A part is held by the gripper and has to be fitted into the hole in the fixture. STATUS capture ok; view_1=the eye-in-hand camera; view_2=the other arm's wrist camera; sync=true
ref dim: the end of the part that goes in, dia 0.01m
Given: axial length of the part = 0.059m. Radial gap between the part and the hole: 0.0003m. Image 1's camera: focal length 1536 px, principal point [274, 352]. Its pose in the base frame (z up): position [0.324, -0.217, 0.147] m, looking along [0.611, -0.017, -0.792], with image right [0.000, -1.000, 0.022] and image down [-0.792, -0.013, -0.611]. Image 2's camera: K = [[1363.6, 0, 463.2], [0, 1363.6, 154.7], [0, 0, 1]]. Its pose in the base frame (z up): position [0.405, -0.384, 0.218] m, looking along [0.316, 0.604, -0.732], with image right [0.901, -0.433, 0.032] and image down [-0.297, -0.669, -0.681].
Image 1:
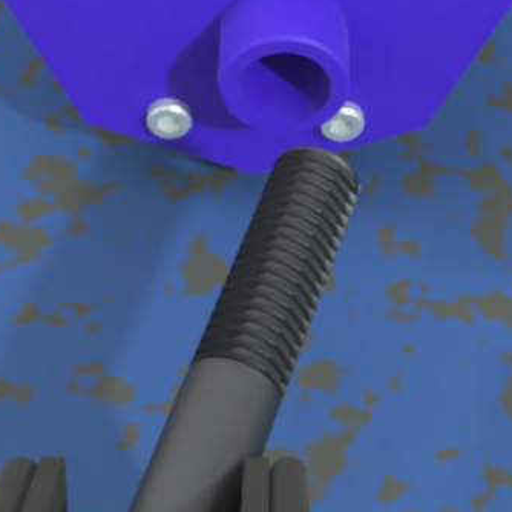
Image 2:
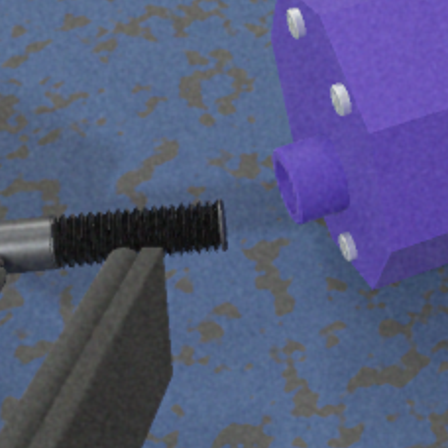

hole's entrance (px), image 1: [284, 88]
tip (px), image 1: [317, 177]
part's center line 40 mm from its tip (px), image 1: [199, 476]
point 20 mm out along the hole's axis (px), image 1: [285, 219]
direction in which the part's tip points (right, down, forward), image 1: [0.29, -0.76, 0.58]
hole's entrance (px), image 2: [285, 187]
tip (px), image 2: [224, 225]
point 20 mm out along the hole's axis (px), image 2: [181, 220]
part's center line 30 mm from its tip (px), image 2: [55, 242]
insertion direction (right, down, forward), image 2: [0.90, -0.30, 0.32]
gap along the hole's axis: 13.1 mm
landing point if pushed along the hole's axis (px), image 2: [292, 202]
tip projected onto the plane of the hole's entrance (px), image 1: [315, 93]

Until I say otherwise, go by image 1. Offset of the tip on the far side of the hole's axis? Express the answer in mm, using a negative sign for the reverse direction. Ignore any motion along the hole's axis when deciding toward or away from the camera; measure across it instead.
0.8

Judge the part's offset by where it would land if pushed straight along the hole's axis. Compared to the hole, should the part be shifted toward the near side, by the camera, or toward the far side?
Toward the near side, 0.8 mm.

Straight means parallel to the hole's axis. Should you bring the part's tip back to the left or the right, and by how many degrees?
The left, 17°

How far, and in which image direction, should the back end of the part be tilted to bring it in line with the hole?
17° to the right

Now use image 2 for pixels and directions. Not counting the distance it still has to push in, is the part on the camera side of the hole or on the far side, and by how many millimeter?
On the camera side, 1.8 mm.

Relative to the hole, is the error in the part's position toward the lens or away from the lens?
Toward the lens
